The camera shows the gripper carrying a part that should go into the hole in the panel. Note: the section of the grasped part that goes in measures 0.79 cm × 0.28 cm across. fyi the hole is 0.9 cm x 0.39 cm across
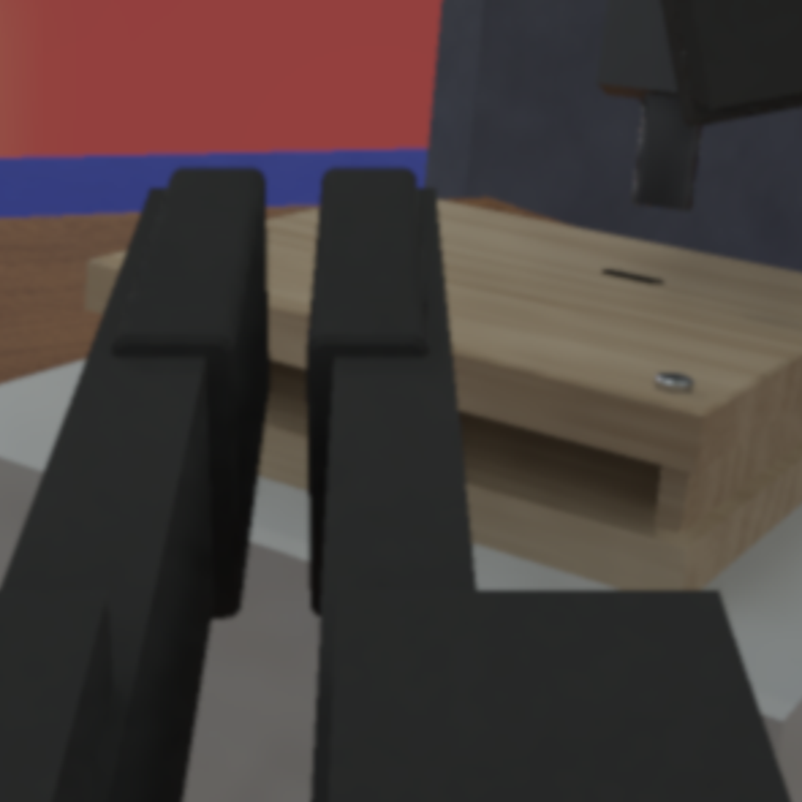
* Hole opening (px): (632, 276)
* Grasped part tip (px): (661, 207)
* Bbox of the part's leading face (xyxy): [631, 203, 691, 211]
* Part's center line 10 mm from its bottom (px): (671, 131)
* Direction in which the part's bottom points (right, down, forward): [-0.13, 0.99, -0.01]
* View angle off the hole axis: 77°
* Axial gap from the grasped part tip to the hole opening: 10.2 mm
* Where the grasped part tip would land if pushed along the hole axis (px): (652, 283)
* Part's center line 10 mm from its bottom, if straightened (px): (670, 131)
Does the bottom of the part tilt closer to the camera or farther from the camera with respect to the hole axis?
Closer
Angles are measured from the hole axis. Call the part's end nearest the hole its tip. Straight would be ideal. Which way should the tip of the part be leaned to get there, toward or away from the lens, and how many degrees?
Away from the lens, 11°
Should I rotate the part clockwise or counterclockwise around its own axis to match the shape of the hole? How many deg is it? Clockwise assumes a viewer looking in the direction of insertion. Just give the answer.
18° clockwise
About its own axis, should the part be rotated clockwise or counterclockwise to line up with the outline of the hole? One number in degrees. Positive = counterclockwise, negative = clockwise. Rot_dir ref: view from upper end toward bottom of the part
-18
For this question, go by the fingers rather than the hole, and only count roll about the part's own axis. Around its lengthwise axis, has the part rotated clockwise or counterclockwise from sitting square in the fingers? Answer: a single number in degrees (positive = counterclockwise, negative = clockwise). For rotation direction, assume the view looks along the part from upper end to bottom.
-12
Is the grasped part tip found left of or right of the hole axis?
Right
